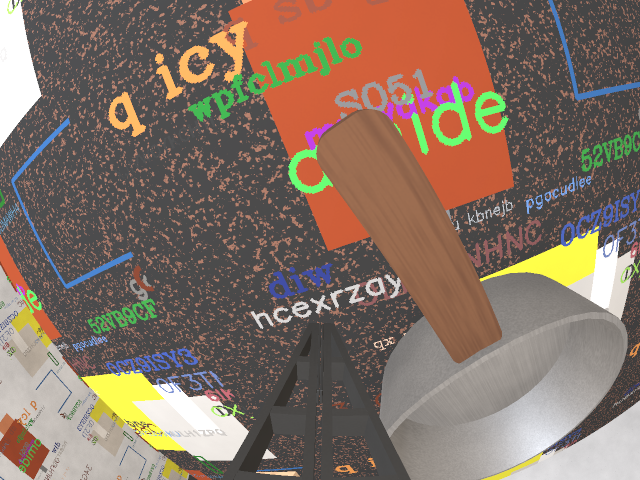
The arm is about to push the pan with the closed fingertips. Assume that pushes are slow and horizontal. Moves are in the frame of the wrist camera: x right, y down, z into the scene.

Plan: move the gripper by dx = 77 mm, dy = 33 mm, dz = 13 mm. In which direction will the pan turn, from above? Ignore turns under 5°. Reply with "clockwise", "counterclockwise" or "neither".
neither
